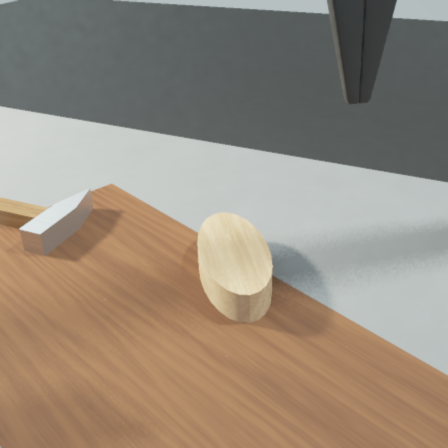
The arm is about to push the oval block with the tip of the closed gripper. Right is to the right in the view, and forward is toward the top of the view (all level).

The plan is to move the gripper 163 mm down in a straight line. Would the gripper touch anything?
No
